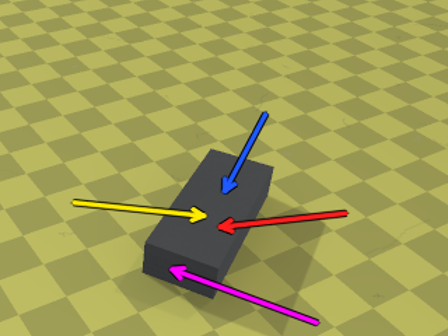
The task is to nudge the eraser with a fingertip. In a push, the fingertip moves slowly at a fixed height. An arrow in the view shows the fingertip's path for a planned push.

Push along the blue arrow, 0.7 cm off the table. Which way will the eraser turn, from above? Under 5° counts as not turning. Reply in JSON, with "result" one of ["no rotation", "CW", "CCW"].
{"result": "no rotation"}
